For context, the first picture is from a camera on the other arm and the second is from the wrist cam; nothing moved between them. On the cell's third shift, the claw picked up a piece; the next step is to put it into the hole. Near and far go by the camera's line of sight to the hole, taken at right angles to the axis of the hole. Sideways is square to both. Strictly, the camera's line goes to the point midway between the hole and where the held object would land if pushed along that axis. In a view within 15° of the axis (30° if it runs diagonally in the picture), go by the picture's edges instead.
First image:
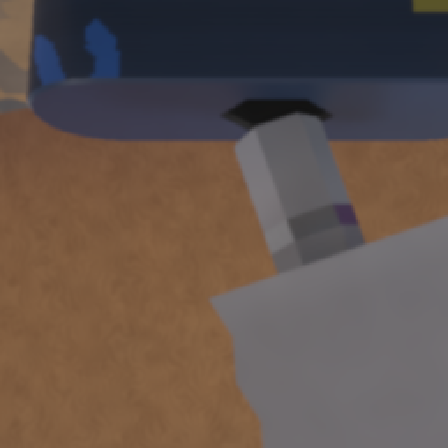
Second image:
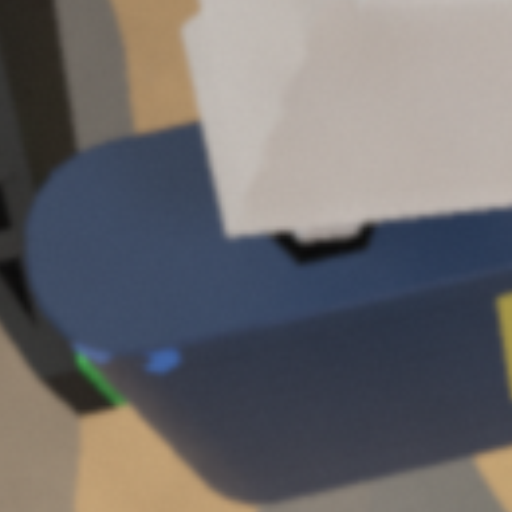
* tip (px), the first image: (276, 130)
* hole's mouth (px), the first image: (276, 115)
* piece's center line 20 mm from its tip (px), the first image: (359, 361)
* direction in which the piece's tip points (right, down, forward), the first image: [-0.33, -0.93, 0.19]
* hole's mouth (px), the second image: (320, 202)
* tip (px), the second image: (316, 195)
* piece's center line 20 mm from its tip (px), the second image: (382, 58)
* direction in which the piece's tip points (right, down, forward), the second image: [-0.32, 0.26, 0.91]
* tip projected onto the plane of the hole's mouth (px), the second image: (319, 202)
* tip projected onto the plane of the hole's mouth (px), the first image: (276, 115)

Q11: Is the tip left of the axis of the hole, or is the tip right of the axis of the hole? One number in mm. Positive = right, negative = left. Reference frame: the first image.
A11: 0.0

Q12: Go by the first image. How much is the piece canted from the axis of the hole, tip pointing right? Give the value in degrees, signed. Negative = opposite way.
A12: -19

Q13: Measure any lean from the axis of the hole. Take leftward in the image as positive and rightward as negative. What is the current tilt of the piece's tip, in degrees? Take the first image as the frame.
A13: 19°

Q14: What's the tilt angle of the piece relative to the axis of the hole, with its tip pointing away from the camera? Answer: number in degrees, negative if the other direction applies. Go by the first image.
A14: -1
